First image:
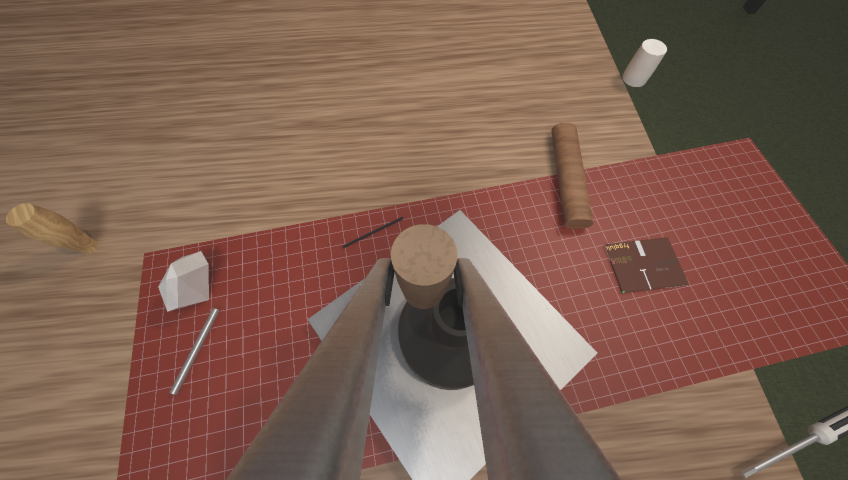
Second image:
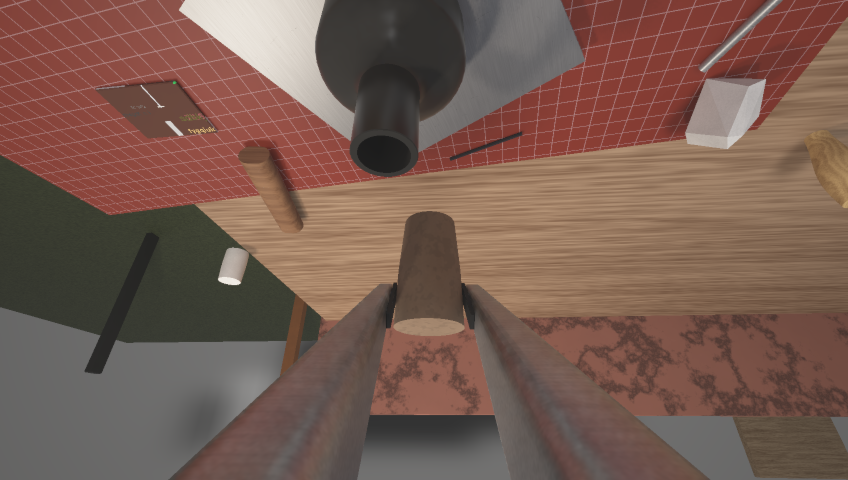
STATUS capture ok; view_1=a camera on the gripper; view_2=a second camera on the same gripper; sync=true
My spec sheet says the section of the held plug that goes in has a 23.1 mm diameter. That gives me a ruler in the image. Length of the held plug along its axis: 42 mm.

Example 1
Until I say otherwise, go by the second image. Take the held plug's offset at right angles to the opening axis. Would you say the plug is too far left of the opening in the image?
No

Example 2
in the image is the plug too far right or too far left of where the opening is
too far right

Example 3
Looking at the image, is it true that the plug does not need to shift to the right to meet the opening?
Yes
